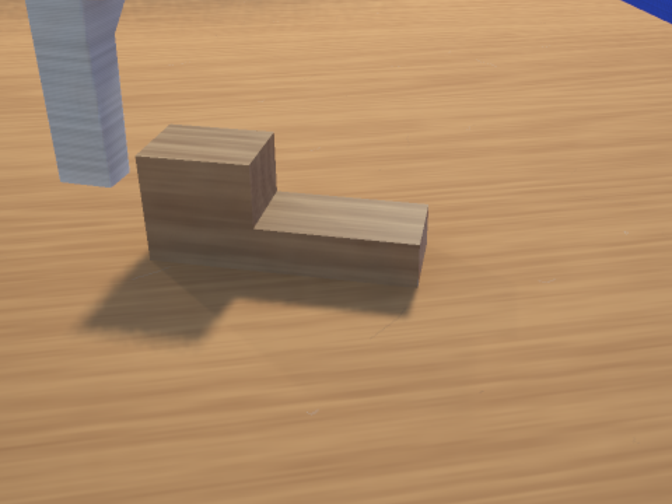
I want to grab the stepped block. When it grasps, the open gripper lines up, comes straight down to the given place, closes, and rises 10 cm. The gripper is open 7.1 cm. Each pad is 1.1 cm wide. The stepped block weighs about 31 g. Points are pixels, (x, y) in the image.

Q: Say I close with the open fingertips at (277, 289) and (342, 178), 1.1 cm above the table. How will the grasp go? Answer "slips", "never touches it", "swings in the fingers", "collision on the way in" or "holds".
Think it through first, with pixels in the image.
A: Way in: clear.
The fingers overlap it by 0.4 cm from their tips.
Width at the pads: 2.5 cm
Once gripped, the pads press on it head-on.
Weight: about 31 g
Center of mass: (261, 211), 1.7 cm horizontally from the middle of where it's gripped
The pads can hold that.
Answer: holds
